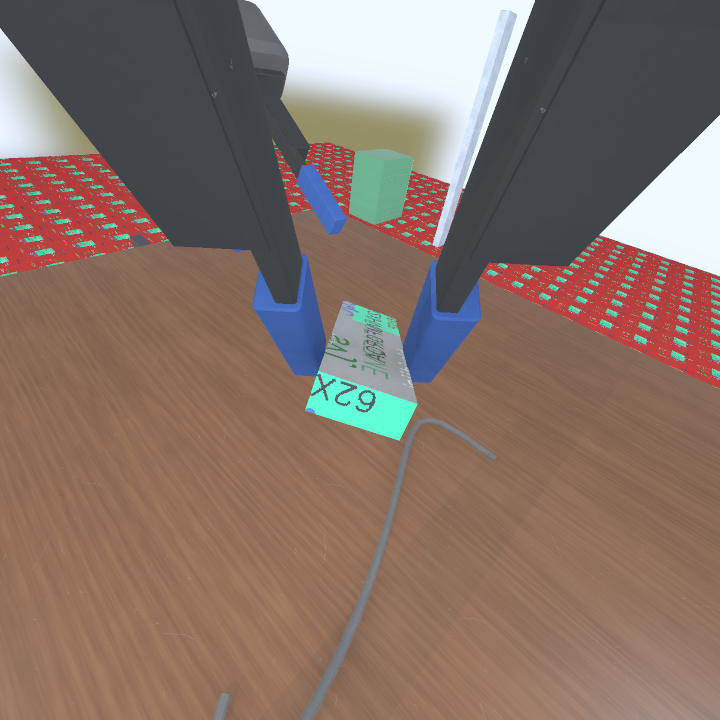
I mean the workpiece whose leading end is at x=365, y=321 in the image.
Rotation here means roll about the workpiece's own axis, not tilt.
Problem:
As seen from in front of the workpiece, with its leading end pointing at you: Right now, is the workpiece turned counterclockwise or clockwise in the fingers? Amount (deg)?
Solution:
counterclockwise, 17°
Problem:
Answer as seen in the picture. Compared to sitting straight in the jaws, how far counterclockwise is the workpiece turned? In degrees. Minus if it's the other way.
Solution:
-17
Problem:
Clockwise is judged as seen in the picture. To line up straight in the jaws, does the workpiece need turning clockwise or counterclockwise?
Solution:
counterclockwise
